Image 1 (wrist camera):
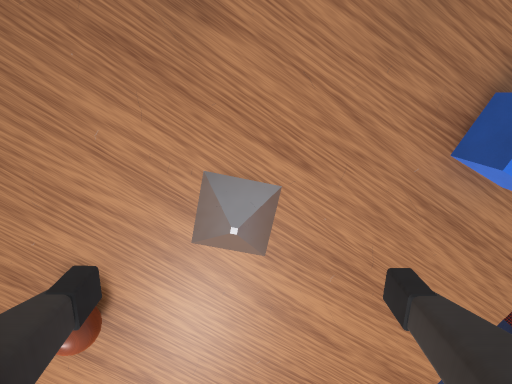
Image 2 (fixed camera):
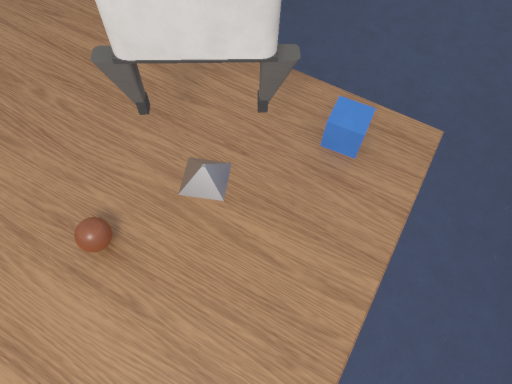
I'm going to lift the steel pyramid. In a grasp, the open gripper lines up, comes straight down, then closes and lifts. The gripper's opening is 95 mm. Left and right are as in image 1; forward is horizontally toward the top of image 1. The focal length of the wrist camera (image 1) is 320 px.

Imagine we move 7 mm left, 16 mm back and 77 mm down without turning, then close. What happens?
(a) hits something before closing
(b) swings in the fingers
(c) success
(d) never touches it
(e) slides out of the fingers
e

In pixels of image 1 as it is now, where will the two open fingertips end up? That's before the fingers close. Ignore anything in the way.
(151, 232) and (315, 234)
